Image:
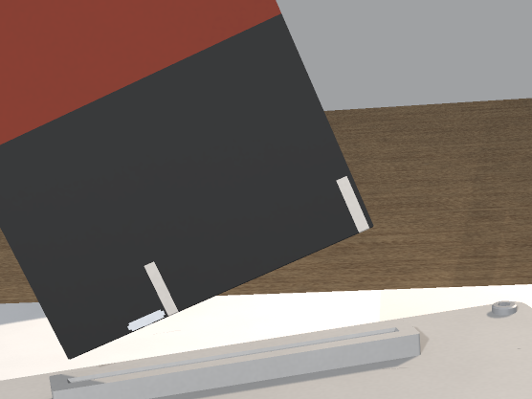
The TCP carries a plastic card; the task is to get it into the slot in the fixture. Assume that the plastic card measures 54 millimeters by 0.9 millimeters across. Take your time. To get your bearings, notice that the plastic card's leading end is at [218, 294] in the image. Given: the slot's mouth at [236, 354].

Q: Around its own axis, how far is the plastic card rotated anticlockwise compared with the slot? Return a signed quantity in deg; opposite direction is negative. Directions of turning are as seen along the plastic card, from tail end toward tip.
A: -12.8
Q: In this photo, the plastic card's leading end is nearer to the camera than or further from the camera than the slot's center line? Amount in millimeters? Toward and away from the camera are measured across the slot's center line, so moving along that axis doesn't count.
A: Nearer, 0.1 mm
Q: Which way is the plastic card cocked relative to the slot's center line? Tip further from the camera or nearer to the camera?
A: Nearer
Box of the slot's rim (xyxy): [76, 329, 390, 380]
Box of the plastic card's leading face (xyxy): [76, 229, 366, 357]
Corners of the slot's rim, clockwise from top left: [76, 378], [388, 329], [390, 331], [76, 380]
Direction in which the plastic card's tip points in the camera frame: [0.41, 0.87, 0.27]
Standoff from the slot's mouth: 10.6 mm
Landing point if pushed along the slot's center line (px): [225, 355]
